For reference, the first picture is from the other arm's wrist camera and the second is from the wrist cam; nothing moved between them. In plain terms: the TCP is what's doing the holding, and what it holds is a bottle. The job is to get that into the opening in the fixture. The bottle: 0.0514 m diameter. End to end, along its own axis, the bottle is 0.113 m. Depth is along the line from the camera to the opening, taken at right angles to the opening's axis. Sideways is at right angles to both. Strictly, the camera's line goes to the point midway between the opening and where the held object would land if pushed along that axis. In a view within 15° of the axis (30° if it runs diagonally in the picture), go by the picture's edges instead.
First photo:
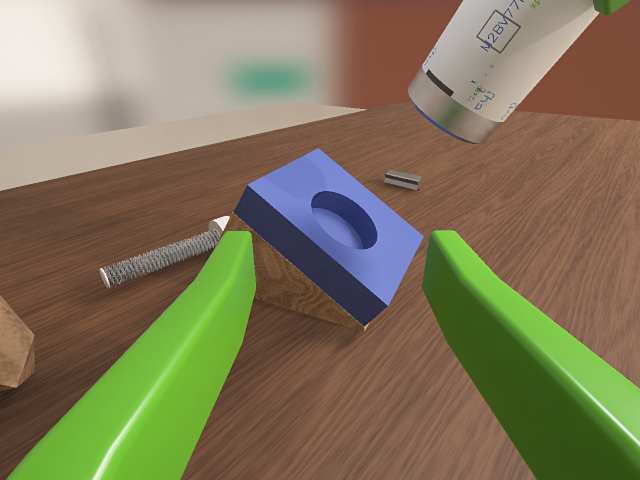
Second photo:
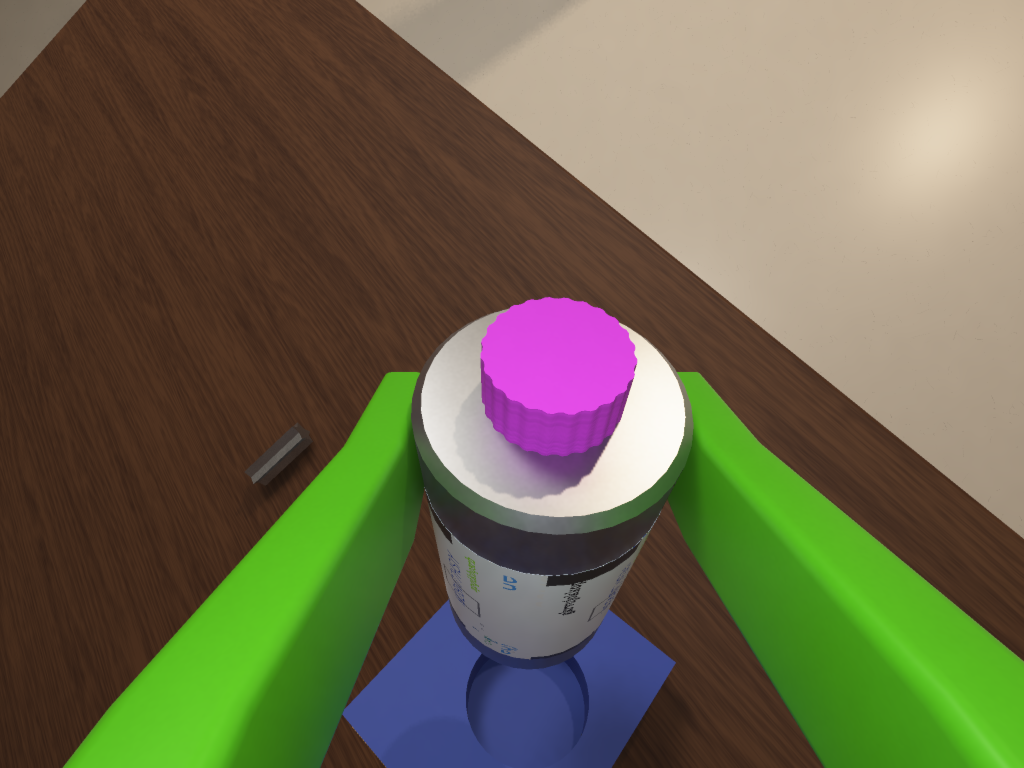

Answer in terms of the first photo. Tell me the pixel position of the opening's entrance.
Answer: (345, 218)
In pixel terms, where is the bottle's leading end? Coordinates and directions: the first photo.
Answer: (445, 116)
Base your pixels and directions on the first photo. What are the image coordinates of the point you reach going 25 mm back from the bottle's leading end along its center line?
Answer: (477, 73)
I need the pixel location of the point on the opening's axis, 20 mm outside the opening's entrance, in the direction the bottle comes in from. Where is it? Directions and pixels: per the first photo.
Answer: (361, 198)
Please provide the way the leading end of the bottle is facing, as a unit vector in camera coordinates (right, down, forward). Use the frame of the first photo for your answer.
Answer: [-0.42, 0.63, 0.65]
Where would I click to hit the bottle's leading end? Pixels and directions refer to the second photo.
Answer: (527, 583)
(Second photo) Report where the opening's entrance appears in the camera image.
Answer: (527, 695)
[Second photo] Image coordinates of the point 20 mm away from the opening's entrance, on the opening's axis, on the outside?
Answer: (528, 682)
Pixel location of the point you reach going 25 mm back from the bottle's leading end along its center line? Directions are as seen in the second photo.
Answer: (531, 554)
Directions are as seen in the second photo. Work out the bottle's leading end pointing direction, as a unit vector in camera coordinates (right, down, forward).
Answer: [-0.02, 0.62, 0.78]
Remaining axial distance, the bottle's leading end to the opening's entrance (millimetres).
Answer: 86.7 mm
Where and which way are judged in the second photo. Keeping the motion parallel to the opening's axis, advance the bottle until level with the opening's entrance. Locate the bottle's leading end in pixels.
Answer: (521, 665)
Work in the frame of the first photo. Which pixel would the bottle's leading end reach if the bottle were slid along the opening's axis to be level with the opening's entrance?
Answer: (358, 220)
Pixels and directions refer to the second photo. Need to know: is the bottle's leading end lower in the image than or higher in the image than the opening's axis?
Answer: Higher
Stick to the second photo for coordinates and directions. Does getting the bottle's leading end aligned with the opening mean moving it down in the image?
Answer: Yes
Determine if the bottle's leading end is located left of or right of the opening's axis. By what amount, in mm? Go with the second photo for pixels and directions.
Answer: 2.3 mm left
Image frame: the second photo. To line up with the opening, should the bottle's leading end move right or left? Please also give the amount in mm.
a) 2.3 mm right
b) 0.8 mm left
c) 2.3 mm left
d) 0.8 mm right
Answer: a
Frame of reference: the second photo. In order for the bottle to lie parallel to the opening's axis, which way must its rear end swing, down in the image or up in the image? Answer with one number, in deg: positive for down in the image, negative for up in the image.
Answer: -5
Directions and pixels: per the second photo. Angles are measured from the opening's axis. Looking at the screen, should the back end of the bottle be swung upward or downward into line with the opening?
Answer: upward
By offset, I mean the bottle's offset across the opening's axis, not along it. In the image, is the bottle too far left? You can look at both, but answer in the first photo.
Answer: No
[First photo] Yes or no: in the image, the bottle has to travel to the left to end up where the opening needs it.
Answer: Yes
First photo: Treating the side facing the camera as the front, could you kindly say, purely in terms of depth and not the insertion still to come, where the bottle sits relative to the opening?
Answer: Behind it
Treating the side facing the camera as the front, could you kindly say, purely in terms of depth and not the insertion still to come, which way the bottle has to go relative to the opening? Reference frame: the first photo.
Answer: Toward the front
